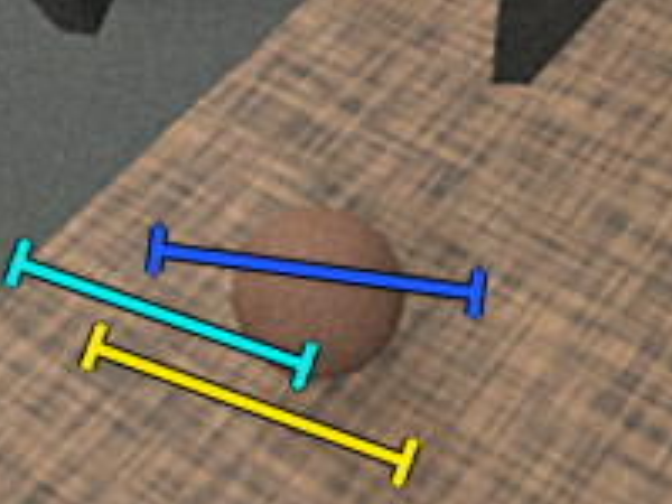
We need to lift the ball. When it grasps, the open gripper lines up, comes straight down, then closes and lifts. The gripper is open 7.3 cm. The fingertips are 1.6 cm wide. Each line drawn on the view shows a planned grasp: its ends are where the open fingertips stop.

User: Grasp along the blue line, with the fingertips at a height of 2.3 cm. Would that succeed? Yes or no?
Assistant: Yes
